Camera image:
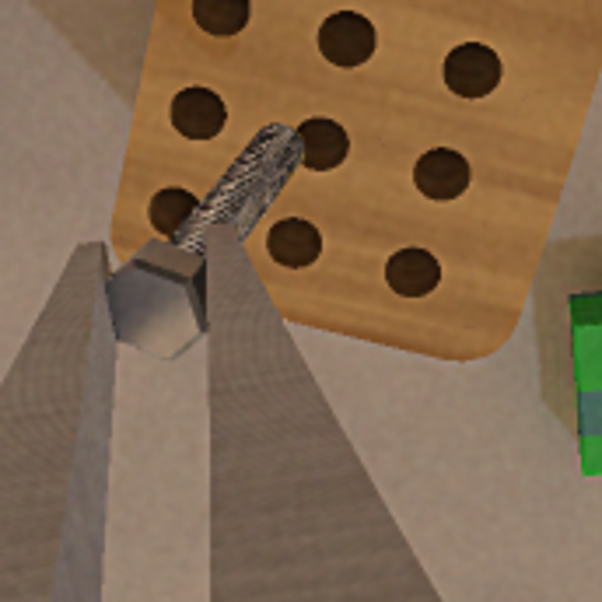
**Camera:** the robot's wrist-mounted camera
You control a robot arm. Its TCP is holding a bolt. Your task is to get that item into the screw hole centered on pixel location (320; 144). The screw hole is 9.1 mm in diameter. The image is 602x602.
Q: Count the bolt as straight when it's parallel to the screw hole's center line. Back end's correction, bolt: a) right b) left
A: a

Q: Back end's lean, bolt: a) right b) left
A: b

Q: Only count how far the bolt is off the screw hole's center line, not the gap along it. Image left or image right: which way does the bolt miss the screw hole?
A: Image left

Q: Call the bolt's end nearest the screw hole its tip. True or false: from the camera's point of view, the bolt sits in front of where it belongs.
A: True

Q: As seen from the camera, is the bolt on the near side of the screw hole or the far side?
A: near

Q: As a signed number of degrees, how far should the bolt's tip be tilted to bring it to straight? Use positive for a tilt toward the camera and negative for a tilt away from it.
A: -4°

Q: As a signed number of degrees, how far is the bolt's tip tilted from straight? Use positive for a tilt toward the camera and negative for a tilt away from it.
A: +4°

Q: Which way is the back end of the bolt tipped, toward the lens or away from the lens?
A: Away from the lens
